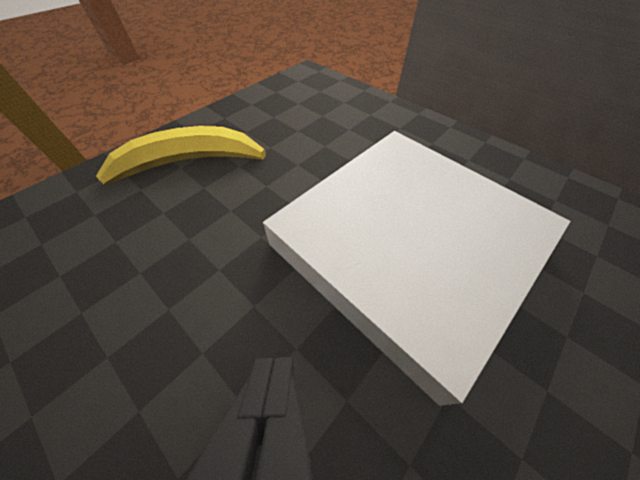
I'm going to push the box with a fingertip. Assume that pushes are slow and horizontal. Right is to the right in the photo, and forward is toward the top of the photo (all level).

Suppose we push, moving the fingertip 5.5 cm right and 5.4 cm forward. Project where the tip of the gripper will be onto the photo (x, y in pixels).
(368, 277)

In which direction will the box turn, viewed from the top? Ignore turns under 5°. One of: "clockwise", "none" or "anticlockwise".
none

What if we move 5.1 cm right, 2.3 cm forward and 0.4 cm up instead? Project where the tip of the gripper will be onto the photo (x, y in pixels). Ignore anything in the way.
(367, 323)

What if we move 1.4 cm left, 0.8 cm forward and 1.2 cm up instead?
(246, 348)

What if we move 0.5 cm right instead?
(284, 369)
